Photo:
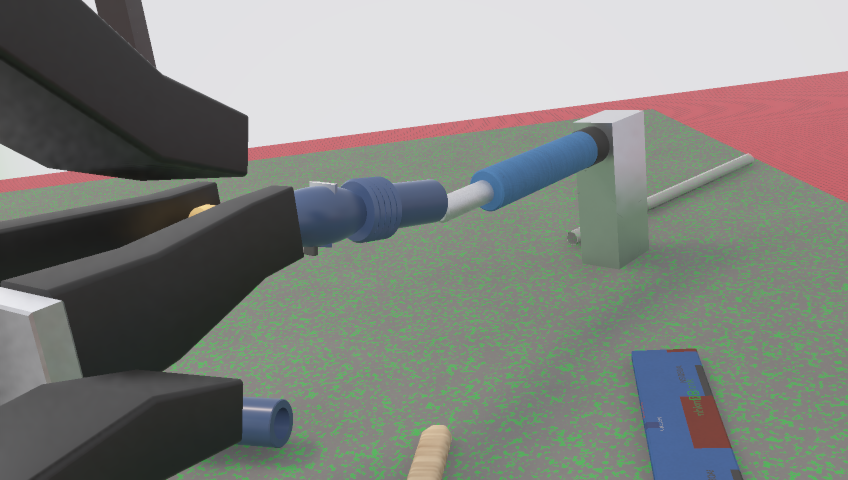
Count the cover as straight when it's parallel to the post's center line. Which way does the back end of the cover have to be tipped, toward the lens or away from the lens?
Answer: Away from the lens

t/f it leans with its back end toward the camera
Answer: true

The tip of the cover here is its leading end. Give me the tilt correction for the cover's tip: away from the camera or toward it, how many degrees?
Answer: Toward the camera, 4°

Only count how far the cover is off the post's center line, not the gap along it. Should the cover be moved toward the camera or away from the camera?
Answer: away from the camera

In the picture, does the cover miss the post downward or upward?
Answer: It misses upward in the picture.

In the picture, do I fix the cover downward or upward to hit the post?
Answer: Fix it downward in the picture.

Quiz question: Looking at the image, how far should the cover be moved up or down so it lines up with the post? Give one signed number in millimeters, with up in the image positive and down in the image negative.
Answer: -4.0 mm

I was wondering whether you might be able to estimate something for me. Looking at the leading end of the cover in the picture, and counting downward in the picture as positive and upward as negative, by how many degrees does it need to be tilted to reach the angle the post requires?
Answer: -10°

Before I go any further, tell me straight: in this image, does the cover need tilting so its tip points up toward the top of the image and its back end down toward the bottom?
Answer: Yes
